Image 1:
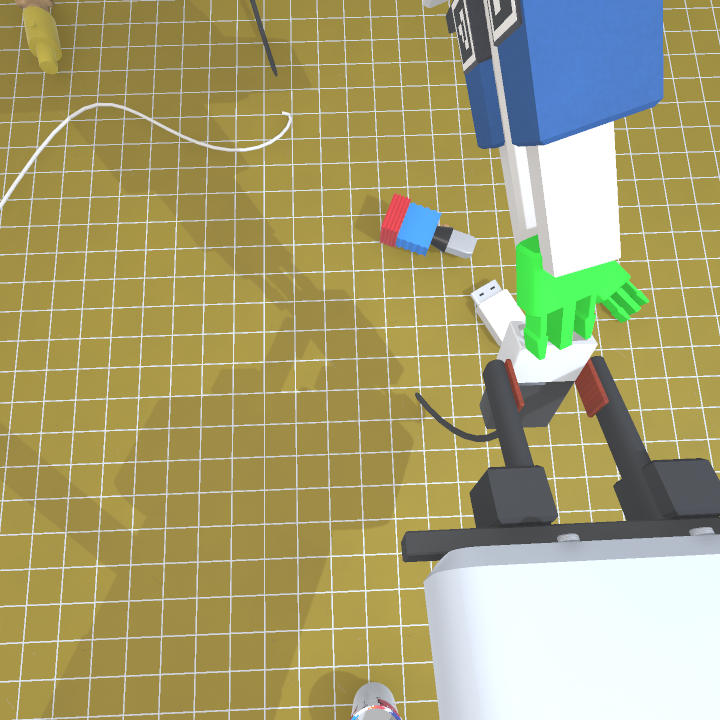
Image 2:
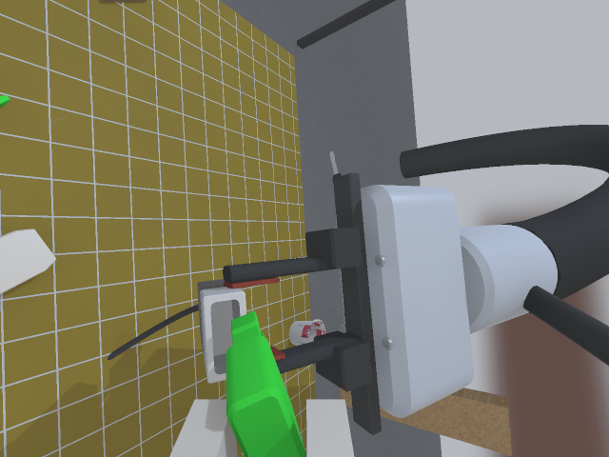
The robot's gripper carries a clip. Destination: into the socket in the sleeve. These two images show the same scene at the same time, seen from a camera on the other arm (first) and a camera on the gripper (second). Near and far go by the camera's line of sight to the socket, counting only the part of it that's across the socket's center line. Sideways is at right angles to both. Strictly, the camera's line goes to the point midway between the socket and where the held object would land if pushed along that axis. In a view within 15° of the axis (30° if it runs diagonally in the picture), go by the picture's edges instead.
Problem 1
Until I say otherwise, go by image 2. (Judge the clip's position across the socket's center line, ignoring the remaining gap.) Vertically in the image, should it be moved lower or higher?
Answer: Higher
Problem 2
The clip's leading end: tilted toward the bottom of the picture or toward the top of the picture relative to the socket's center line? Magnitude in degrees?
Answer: up, 15 degrees
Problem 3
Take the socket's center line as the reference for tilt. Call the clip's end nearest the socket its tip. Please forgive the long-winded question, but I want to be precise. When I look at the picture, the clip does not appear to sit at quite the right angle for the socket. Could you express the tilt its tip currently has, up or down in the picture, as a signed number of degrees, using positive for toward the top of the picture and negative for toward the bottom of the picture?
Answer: +15°
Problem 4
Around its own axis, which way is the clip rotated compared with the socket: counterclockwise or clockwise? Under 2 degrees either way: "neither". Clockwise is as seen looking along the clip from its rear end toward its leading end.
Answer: counterclockwise
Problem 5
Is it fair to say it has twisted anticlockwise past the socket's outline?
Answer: Yes
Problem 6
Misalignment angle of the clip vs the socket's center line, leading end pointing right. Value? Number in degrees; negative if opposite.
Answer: +6
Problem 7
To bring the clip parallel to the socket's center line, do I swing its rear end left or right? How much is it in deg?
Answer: right, 6 degrees
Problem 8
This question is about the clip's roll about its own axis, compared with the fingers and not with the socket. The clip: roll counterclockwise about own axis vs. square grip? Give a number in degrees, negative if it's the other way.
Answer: +17
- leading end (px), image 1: (557, 342)
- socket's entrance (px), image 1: (552, 332)
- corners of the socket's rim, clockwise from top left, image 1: (517, 324), (579, 322), (590, 340), (525, 342)
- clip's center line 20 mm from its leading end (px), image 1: (561, 291)
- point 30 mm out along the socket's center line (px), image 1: (589, 256)
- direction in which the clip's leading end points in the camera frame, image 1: [0.26, 0.72, 0.64]
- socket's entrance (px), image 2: (227, 336)
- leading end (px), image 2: (252, 340)
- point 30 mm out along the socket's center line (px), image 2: (244, 371)
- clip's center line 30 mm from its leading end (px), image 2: (266, 415)
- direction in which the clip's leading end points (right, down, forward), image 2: [-0.26, -0.19, 0.95]
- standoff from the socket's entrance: 2.7 mm
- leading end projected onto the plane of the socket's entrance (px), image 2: (251, 338)
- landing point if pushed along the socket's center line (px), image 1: (554, 348)
